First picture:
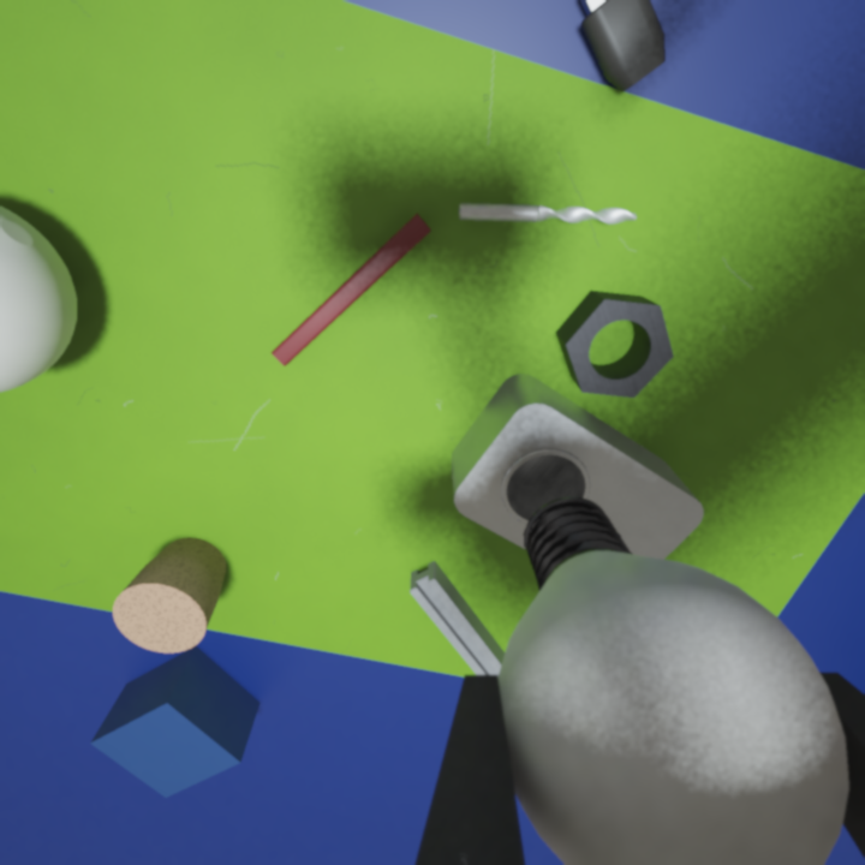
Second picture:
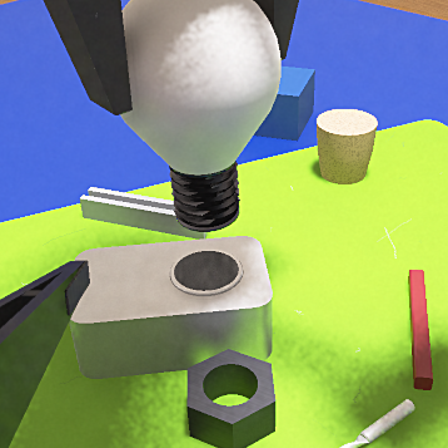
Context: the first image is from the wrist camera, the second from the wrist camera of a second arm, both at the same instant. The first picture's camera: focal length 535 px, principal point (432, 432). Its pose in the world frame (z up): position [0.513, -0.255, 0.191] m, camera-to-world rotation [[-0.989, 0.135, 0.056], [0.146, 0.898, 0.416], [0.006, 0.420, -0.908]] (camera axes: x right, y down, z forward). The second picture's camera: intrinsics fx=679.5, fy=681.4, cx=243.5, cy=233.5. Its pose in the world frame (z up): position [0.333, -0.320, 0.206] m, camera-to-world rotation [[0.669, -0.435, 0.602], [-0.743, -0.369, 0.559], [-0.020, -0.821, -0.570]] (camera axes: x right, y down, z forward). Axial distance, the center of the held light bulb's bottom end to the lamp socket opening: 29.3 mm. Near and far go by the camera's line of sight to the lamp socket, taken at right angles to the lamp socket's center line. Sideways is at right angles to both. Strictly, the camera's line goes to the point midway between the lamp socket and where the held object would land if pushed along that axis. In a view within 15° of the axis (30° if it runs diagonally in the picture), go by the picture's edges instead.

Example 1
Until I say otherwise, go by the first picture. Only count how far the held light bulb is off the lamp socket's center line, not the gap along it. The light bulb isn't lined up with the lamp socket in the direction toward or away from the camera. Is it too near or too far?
Too near
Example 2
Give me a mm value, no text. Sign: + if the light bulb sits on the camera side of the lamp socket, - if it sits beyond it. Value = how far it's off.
3
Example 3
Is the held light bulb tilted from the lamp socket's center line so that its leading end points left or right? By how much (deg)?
Left, 2 degrees
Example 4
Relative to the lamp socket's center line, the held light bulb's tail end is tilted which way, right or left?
Right
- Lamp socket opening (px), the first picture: (545, 490)
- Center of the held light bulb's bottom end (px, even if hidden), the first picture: (566, 532)
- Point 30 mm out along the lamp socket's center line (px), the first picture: (566, 542)
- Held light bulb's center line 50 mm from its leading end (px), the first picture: (631, 672)
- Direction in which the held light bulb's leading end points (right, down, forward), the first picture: [-0.05, -0.41, 0.91]
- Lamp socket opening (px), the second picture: (206, 270)
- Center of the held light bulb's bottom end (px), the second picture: (207, 214)
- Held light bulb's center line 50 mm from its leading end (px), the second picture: (196, 95)
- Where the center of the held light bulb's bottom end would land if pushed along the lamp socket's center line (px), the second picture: (211, 273)
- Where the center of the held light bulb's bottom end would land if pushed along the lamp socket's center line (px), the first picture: (546, 481)
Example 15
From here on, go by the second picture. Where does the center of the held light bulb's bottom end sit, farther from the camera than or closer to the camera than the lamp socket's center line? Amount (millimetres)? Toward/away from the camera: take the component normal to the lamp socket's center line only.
Closer, 3 mm
